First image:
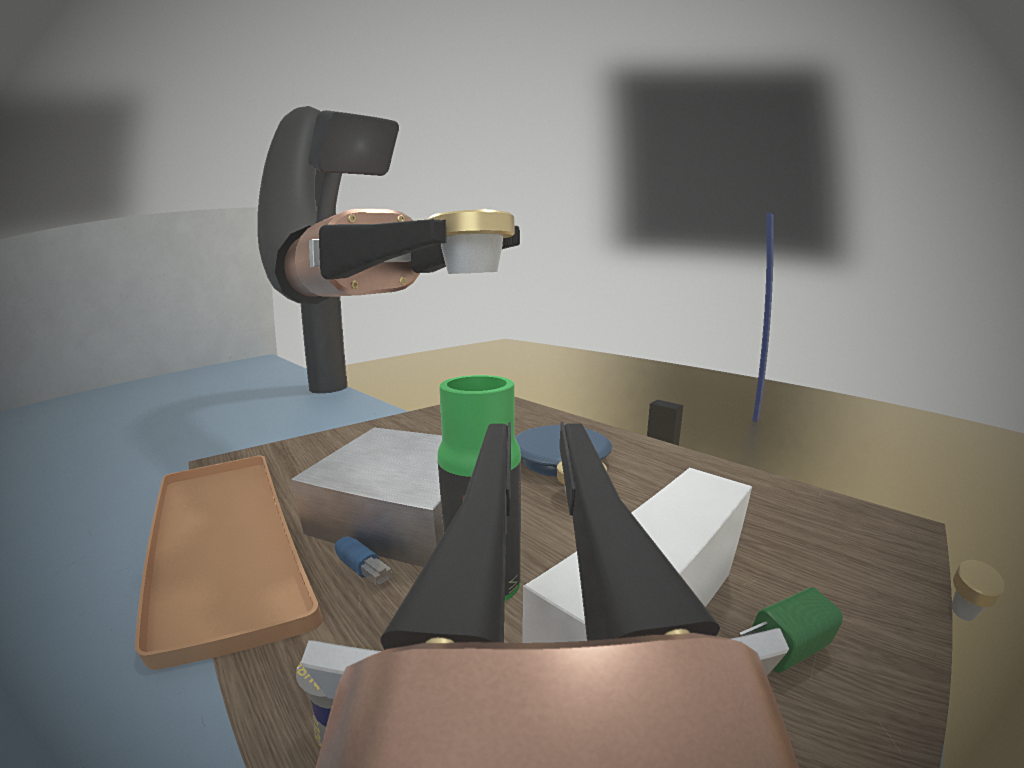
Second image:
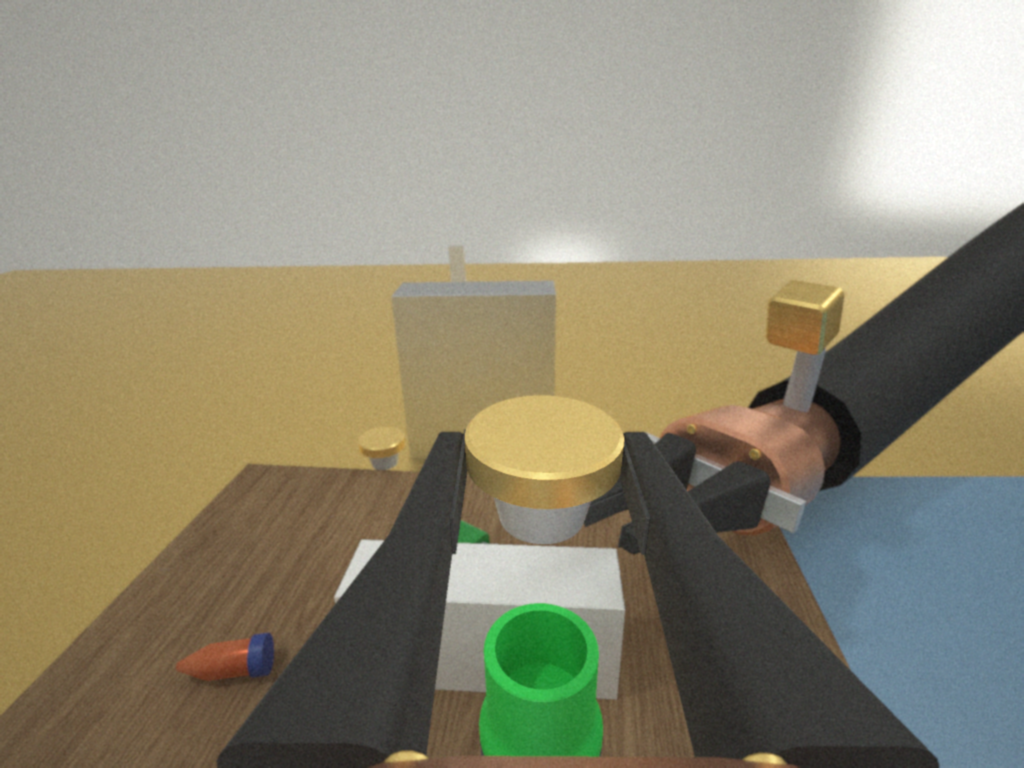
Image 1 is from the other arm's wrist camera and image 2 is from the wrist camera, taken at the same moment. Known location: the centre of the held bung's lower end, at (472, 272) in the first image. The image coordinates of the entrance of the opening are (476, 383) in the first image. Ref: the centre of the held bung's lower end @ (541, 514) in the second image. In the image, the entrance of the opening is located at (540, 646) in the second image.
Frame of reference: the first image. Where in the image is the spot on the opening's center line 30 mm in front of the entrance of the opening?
(475, 318)
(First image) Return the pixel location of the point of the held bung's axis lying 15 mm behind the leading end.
(471, 239)
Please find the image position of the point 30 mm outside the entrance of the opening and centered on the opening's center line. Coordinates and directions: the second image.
(541, 571)
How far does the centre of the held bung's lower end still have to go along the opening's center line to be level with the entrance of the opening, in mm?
50.7 mm
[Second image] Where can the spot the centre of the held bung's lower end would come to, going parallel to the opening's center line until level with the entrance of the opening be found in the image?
(541, 650)
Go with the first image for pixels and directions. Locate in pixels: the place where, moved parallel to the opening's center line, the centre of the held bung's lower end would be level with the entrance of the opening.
(475, 382)
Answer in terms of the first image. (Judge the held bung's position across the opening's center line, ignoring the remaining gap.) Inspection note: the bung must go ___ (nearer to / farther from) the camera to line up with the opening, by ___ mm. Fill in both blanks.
Nearer to, 0.8 mm
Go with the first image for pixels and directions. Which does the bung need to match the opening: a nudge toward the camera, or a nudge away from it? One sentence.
It needs a nudge toward the camera.
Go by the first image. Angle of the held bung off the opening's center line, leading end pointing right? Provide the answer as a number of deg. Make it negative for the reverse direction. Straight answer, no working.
1
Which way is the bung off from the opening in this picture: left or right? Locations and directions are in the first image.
left
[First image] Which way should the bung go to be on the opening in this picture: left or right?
right
